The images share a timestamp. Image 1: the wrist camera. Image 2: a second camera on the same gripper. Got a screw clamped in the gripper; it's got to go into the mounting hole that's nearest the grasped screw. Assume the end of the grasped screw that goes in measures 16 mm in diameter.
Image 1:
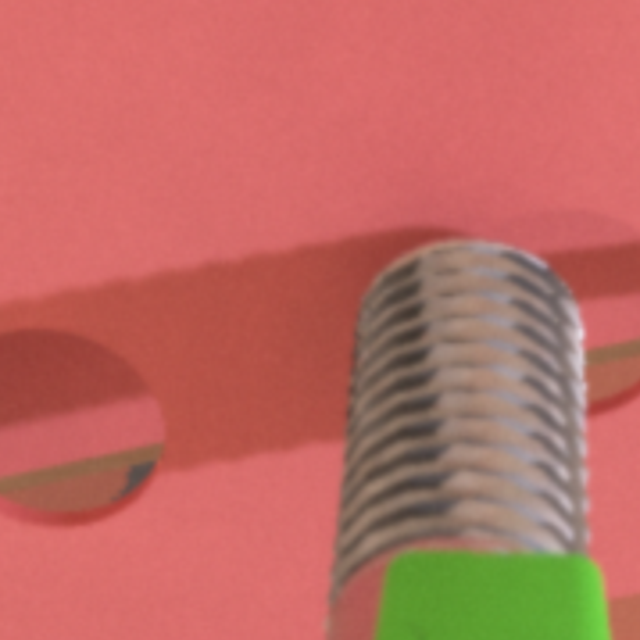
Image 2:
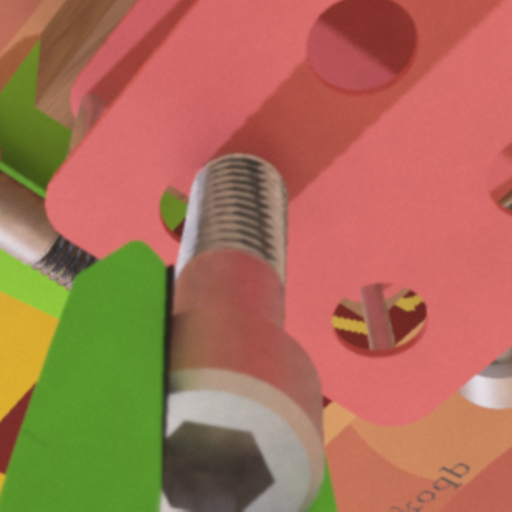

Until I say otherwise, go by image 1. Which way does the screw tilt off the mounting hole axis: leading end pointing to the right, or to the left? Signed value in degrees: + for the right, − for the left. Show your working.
Leading end at (468, 325)
20 mm back along its center line: (462, 516)
If it were straight, that would be at (463, 485)
The difference has a component of 1.1 px to the left
At about 16.09 px/mm, that's 1.1 / 16.09 = 0.1 mm
Its tail end leans asin(0.1 / 20) = 0° that way
=> 0
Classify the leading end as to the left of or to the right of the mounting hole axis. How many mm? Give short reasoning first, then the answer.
Leading end at (468, 325), mounting hole at (562, 317)
Gap along the axis ≈ 1.0 mm
Pushed straight in, it lands at (469, 318)
Its miss has a component of 93.2 px to the left
Scale that way ≈ 14.51 px/mm
Offset = 93.2 / 14.51 = 6.4 mm
=> 6.4 mm left
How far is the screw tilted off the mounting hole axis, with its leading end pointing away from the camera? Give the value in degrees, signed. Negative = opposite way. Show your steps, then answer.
If it were straight, the screw would be seen about 30° from end-on
It's seen about 37° from end-on
Its tail end leans 37 - 30 = 7° further from the camera, so its leading end points nearer to the camera
=> -7
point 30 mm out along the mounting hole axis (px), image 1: (569, 569)
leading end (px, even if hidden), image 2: (239, 193)
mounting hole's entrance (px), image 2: (209, 211)
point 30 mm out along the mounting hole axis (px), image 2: (208, 328)
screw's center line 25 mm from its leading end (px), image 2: (231, 274)
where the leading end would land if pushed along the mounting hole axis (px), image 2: (239, 190)
